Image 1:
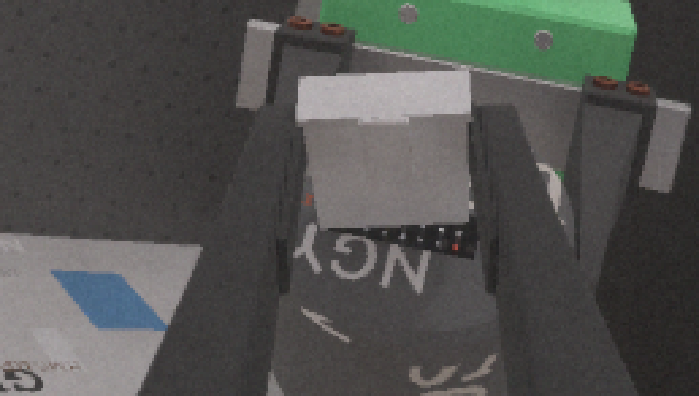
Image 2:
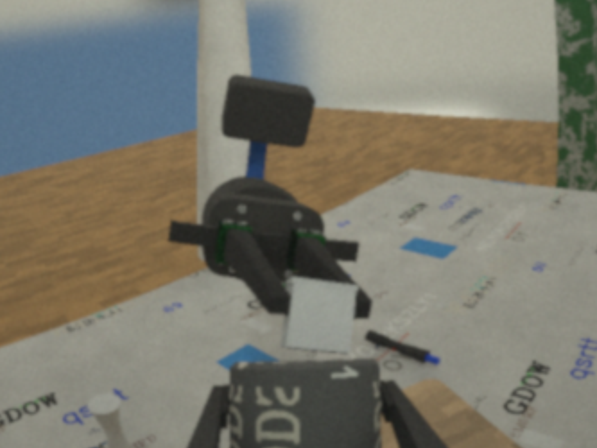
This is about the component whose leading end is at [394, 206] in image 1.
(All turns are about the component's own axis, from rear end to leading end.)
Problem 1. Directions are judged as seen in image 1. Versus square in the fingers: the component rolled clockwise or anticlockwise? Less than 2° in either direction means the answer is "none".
none

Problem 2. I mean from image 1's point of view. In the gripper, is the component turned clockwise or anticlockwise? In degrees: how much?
0°

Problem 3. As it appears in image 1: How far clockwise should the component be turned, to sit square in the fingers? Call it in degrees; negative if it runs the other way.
0
